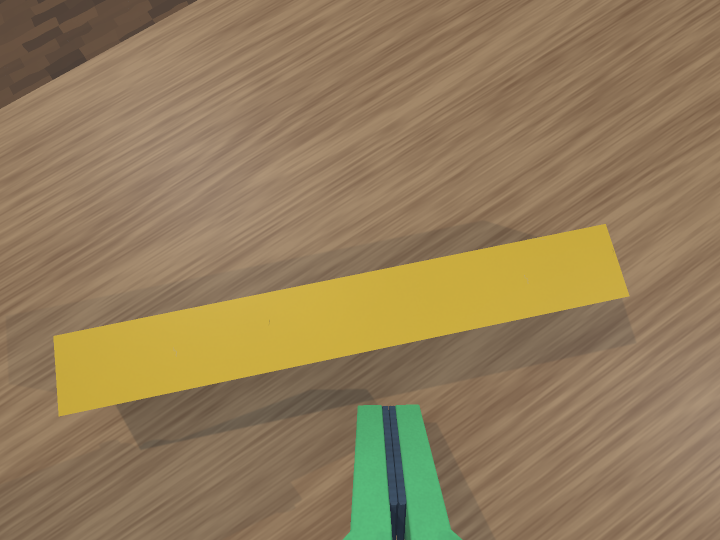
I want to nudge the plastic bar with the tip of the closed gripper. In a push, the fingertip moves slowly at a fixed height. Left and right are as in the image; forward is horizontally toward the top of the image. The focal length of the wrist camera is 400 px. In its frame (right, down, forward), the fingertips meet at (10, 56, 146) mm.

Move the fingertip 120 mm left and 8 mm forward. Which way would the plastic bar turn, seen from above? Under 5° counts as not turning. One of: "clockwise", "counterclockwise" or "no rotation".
no rotation
